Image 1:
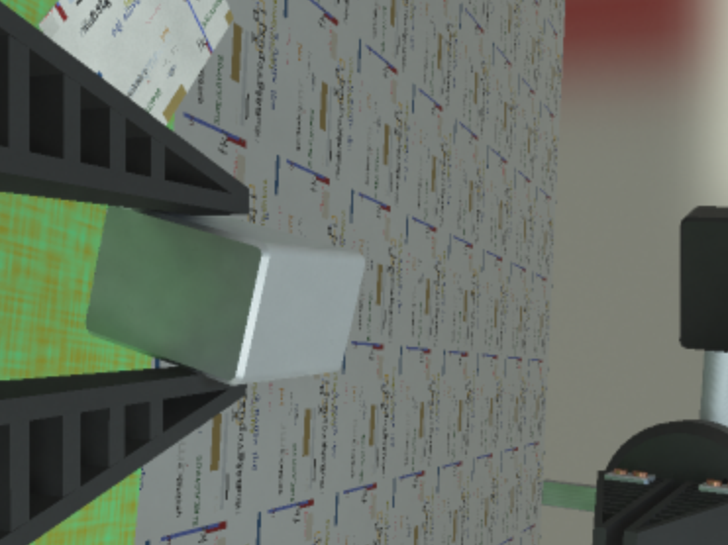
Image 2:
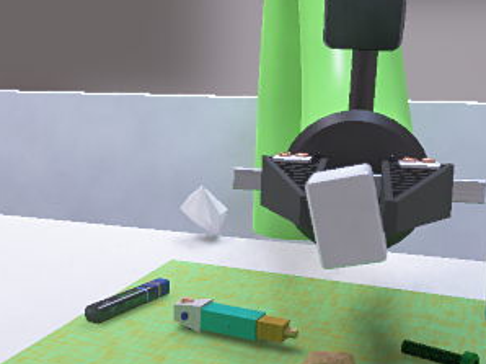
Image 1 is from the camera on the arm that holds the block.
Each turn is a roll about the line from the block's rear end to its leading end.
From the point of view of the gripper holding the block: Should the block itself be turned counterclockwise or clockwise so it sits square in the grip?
Counterclockwise

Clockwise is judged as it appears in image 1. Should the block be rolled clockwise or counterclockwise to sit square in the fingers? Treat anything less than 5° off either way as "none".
Counterclockwise

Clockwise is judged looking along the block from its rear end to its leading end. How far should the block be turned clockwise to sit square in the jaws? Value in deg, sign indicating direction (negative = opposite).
-14
